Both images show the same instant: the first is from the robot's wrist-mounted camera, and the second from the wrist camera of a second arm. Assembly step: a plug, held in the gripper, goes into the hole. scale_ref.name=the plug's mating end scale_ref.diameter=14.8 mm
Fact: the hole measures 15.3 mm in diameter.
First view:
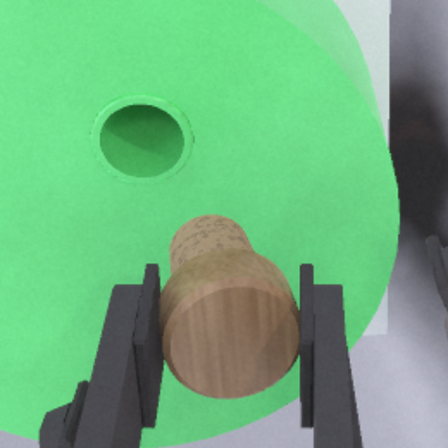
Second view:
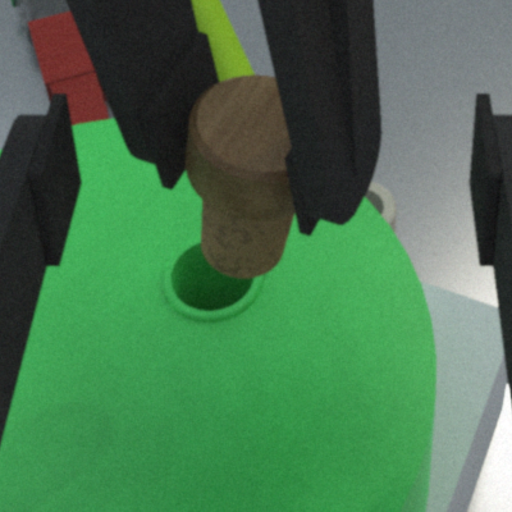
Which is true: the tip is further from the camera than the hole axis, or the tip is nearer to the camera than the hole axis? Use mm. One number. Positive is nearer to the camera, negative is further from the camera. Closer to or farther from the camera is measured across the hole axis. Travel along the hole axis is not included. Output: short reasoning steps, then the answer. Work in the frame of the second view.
The second view: tip at (242, 243), hole at (212, 274)
The first view: tip at (209, 250), hole at (142, 141)
Let g be the gap along the axis, d the offset away from the second view's camera, and s the offset to the right in the second view
s ≈ 5.8 mm
In the second view it looks 3.9 mm out along the axis: 0.56 g + 0.83 d - 0.02 s = 3.9
In the first view it looks 16.5 mm out along the axis: 0.49 g - 0.61 d - 0.63 s = 16.5
Solving: g = 25.6 mm, d = -12.5 mm
=> 12.5
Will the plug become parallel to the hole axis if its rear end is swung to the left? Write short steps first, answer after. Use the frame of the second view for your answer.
Tip at (242, 243)
20 mm back along its center line: (255, 162)
If it were straight, that would be at (232, 165)
The difference has a component of 24.1 px to the right
At about 6.77 px/mm, that's 24.1 / 6.77 = 3.6 mm
Its rear end leans asin(3.6 / 20) = 10° that way, so its tip points to the left
=> yes
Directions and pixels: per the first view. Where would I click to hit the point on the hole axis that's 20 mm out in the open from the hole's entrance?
(135, 199)
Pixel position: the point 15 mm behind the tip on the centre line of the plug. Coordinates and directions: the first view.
(221, 295)
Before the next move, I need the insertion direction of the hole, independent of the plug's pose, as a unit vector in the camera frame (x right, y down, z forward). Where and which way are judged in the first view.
[-0.06, -0.55, 0.84]
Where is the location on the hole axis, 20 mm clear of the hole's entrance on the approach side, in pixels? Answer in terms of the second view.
(201, 208)
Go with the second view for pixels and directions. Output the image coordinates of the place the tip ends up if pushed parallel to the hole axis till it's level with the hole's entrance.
(254, 328)
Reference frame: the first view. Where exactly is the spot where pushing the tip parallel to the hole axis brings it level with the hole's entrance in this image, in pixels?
(210, 172)
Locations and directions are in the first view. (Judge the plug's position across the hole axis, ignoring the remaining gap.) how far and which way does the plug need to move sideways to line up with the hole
12.8 mm left
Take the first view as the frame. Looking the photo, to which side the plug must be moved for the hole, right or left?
Left
